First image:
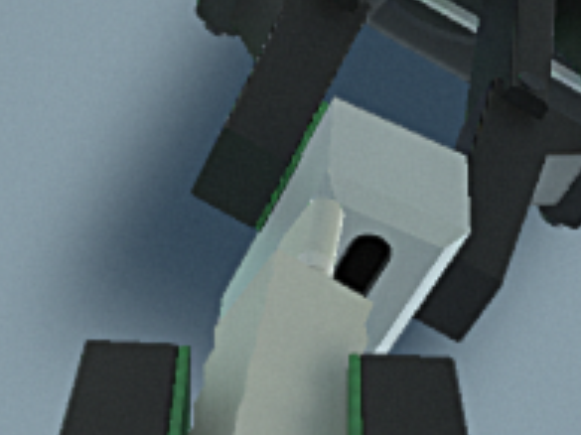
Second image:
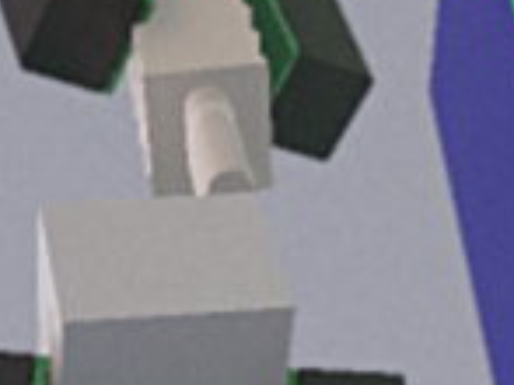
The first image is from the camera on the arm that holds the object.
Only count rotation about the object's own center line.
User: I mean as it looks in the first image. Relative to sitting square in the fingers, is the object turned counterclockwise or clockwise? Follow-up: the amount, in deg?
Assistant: Clockwise, 28.3°
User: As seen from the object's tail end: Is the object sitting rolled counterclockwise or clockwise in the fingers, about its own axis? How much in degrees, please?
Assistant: Clockwise, 28.3°
